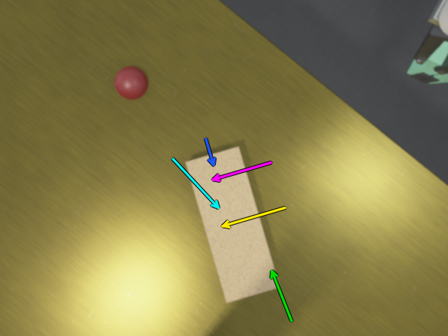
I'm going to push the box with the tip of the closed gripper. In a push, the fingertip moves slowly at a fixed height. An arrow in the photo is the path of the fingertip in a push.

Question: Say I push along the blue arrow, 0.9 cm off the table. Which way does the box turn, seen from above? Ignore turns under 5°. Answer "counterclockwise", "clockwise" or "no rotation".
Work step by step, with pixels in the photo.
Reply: The push goes from [205, 138] to [213, 164].
In the photo, it goes mostly down.
The center of mass is at [232, 222].
The push's line passes through the center of mass.
Pushing down, through the center of mass, slides it with almost no turn.
Answer: no rotation
